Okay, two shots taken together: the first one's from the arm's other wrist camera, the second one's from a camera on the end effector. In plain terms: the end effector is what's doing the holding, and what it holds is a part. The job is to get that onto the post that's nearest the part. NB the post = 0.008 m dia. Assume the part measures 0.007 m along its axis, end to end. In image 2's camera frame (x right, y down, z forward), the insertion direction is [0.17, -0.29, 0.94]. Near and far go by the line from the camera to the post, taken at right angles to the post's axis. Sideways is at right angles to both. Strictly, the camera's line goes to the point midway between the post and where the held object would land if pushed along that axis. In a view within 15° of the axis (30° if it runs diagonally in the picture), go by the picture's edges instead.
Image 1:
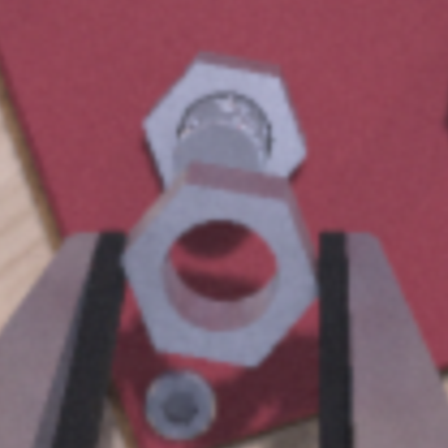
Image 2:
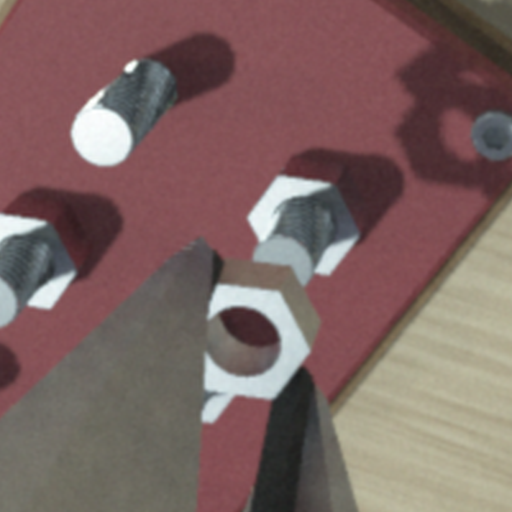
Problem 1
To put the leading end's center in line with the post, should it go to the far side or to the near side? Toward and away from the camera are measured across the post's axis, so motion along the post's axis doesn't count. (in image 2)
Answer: far side
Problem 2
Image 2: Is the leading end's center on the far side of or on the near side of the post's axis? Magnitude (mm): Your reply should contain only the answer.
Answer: near side, 3.0 mm
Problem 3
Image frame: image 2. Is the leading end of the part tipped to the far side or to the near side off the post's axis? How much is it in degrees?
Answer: far side, 2.3°
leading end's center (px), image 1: (225, 248)
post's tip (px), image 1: (218, 166)
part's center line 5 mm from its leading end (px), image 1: (221, 268)
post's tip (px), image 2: (282, 265)
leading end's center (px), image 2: (256, 312)
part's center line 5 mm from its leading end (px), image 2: (246, 333)
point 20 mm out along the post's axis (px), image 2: (238, 347)
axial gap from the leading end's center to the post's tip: 16.8 mm
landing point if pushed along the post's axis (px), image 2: (292, 246)
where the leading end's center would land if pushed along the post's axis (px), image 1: (234, 197)
